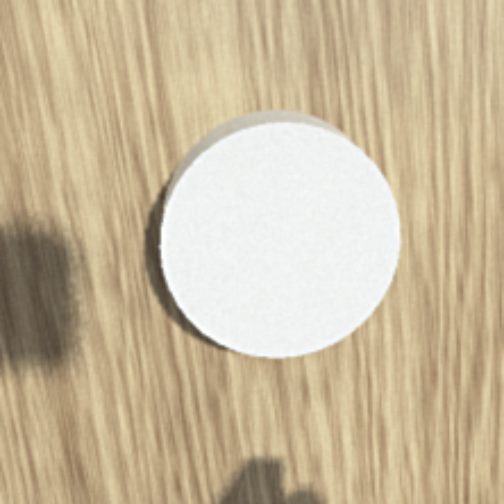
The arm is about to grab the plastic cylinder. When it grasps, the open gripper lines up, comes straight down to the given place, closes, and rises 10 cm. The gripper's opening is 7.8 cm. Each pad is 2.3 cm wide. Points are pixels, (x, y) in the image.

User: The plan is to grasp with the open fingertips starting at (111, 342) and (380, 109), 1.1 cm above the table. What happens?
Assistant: It's held firmly, and lifts cleanly.
